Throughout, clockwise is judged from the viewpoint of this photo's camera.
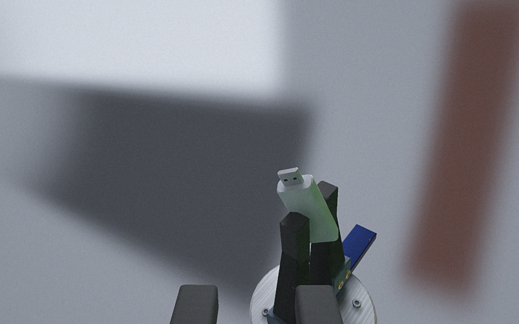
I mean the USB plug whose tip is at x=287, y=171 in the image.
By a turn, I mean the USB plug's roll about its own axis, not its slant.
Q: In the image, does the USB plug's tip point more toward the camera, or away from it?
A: toward
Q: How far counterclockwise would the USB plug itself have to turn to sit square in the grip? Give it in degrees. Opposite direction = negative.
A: -27
